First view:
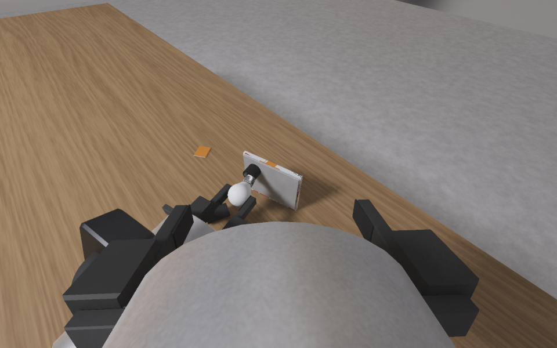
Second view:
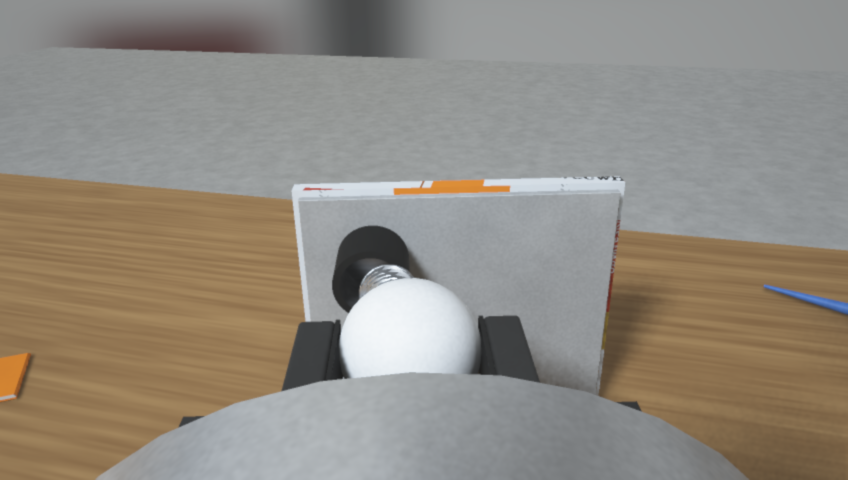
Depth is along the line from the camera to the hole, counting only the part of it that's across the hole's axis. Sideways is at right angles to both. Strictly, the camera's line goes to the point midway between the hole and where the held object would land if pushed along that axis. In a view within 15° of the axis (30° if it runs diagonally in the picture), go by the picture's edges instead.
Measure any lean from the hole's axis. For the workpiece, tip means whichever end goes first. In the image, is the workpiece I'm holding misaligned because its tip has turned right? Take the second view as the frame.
No

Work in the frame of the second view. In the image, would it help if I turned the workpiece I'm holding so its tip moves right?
Yes

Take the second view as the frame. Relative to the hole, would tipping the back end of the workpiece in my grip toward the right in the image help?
No

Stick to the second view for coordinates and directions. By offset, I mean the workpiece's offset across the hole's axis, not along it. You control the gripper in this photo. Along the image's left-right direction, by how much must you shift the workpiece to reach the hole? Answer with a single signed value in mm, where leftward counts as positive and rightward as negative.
+4 mm

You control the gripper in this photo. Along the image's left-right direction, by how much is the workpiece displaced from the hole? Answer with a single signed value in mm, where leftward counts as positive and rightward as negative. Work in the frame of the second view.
-4 mm

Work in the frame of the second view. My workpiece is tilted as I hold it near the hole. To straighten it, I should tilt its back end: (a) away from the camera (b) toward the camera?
a

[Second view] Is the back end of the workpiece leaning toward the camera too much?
Yes
